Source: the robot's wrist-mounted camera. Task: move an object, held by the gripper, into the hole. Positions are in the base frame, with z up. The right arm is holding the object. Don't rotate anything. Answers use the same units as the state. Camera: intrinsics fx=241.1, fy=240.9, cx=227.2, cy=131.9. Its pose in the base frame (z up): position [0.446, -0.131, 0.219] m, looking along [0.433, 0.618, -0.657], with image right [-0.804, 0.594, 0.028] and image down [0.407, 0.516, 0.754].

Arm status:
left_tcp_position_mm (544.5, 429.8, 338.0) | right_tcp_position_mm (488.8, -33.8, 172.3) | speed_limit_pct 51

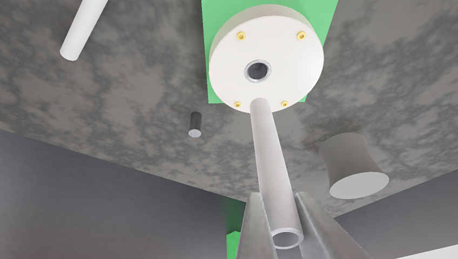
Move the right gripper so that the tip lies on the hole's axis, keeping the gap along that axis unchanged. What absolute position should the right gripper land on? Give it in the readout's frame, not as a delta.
(487.2, -28.9, 172.3)

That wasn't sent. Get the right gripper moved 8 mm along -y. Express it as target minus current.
(0.0, -8.0, 0.0)

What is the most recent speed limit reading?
51%
